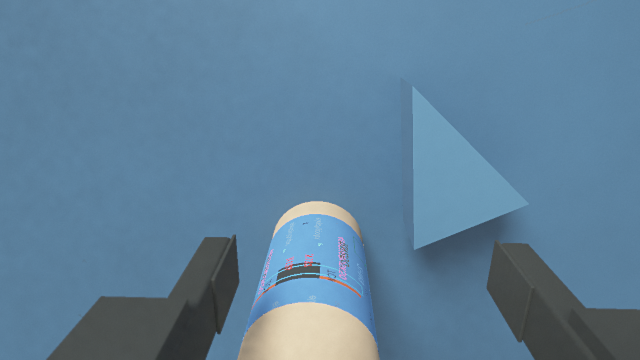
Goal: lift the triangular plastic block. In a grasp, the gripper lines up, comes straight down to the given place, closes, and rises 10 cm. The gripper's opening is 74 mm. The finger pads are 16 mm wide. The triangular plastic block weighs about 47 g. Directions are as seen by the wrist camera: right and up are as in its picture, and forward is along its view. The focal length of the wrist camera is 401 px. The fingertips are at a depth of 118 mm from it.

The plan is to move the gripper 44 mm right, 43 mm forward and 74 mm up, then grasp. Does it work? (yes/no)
no

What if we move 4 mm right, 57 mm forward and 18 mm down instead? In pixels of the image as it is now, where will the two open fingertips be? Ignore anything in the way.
(273, 273) and (443, 277)

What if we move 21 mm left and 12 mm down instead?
(167, 300) and (418, 306)
